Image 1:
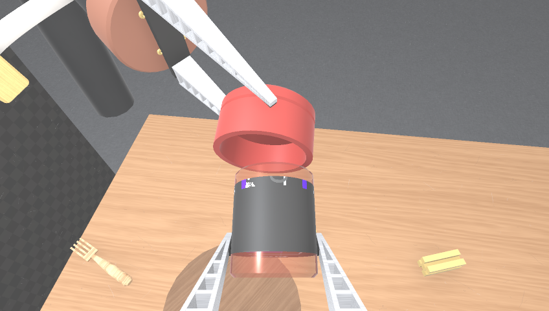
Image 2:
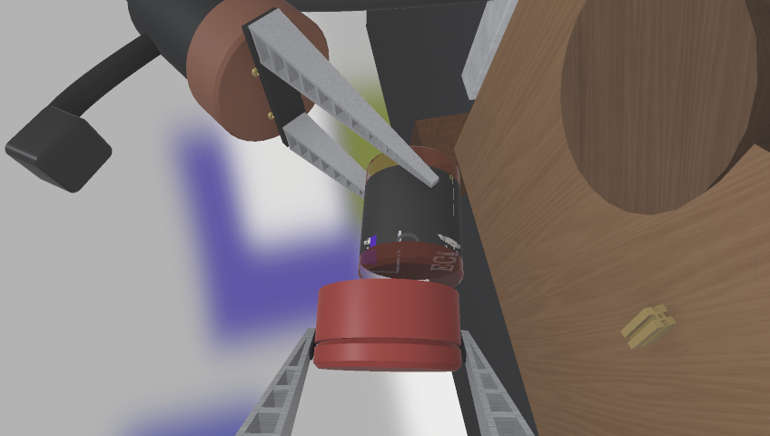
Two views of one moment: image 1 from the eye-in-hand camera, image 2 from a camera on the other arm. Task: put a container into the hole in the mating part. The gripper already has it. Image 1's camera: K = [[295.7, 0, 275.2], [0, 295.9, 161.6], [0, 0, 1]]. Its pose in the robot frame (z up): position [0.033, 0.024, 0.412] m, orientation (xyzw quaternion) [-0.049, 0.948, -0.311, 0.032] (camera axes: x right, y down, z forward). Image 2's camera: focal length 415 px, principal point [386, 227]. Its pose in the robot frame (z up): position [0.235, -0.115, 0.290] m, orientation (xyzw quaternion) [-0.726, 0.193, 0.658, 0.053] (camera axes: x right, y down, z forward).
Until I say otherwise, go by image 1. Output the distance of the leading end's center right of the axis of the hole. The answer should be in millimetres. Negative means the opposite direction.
+8.3
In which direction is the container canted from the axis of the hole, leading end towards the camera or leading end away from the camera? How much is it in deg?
1° towards
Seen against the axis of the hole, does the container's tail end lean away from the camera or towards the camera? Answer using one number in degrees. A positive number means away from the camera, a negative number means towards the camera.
+1
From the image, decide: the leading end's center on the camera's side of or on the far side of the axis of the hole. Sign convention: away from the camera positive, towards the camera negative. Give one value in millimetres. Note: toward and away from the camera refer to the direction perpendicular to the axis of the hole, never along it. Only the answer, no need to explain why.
+9.2
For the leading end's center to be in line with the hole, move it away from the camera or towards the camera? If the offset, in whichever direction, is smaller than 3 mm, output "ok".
towards
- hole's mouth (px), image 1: [262, 155]
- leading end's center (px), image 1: [274, 174]
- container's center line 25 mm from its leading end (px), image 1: [274, 214]
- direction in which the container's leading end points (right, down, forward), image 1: [0.00, -0.93, 0.36]
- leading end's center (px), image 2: [410, 280]
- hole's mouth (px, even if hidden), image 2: [388, 294]
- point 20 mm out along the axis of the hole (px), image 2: [389, 250]
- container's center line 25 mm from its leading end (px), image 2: [411, 231]
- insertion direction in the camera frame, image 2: [-0.02, 0.94, -0.35]
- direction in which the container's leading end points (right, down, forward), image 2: [-0.05, 0.89, -0.45]
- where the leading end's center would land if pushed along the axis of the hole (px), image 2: [410, 298]
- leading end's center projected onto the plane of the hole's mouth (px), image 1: [275, 162]
